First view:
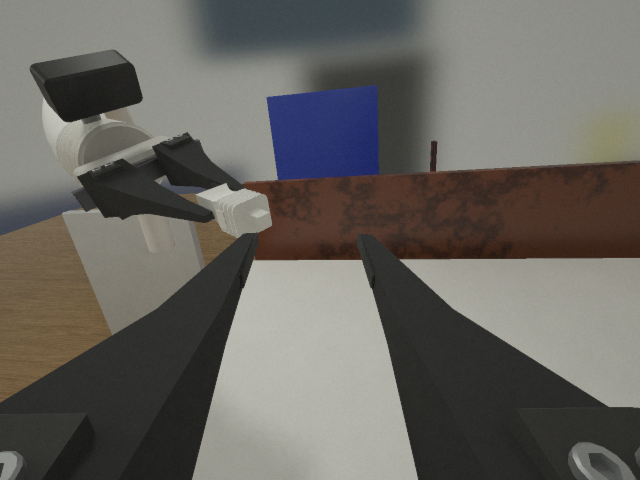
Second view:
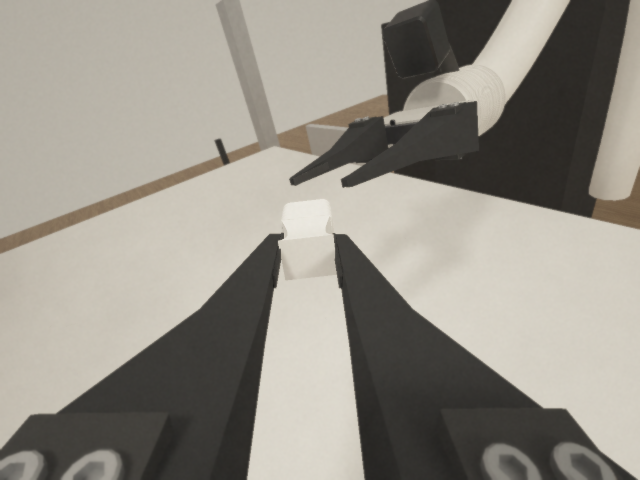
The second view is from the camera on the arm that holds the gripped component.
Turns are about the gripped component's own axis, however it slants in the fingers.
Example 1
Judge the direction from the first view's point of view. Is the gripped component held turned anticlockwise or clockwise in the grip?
Clockwise
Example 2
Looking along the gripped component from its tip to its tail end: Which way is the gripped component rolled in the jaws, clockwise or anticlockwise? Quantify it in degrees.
Clockwise, 7.7 degrees
